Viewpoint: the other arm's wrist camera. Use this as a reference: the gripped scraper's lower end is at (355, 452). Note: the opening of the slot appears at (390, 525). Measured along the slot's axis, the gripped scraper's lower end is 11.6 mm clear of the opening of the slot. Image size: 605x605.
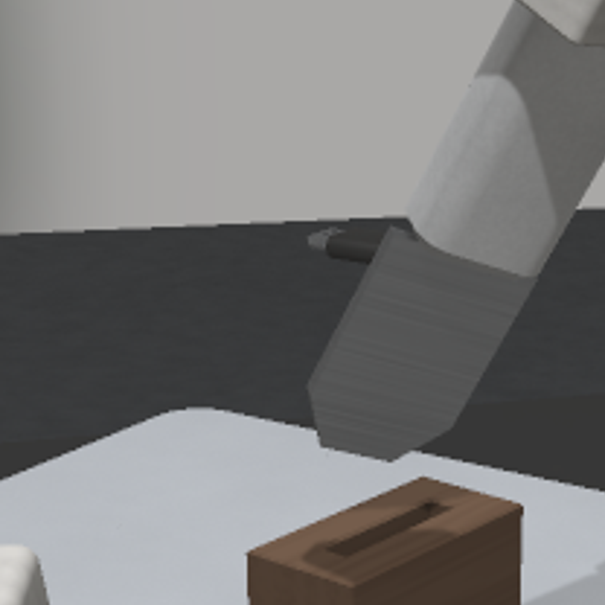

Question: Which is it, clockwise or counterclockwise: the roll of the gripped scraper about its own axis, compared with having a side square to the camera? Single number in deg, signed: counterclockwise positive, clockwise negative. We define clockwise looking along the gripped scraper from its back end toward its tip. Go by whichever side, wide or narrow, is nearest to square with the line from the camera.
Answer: 32

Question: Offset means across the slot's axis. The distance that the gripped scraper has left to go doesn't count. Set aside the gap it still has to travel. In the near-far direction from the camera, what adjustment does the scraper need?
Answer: Move it farther from the camera.

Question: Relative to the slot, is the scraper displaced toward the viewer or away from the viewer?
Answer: Toward the viewer

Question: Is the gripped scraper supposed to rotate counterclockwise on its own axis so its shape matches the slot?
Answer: yes

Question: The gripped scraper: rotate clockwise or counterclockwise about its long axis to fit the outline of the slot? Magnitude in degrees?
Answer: counterclockwise, 30°

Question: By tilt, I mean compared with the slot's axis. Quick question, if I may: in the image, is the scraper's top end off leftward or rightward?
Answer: It is off 25° rightward.

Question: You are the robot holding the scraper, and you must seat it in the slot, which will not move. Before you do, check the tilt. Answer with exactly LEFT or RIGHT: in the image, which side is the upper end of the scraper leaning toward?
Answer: RIGHT

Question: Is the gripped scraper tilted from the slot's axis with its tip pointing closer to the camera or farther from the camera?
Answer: farther

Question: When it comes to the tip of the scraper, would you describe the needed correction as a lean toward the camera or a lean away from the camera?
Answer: Toward

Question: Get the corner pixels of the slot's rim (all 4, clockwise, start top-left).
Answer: (320, 547), (430, 498), (455, 505), (346, 555)

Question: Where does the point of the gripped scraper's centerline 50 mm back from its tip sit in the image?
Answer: (524, 145)

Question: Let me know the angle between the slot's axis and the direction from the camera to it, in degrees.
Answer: 68°

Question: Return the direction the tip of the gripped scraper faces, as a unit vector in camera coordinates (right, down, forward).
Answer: [-0.48, 0.73, 0.49]

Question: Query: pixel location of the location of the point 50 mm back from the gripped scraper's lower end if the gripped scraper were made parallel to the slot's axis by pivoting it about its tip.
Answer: (352, 81)

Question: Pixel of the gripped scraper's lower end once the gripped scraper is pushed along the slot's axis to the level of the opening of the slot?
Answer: (356, 530)
